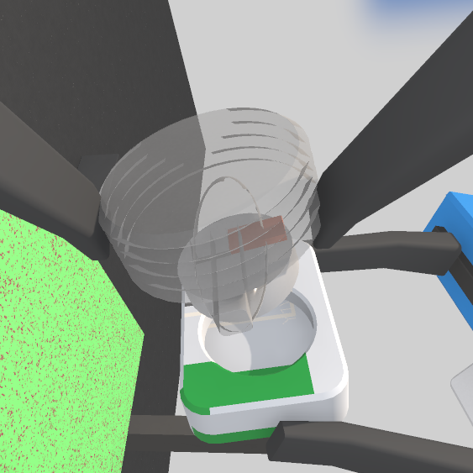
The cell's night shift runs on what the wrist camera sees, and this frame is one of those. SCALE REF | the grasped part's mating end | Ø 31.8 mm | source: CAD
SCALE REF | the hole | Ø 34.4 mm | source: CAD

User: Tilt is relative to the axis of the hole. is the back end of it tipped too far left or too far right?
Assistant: left
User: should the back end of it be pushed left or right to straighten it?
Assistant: right
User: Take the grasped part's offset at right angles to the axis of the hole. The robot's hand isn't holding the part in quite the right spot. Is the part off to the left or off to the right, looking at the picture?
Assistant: It's off to the left.
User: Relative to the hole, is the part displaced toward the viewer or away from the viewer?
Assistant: Toward the viewer
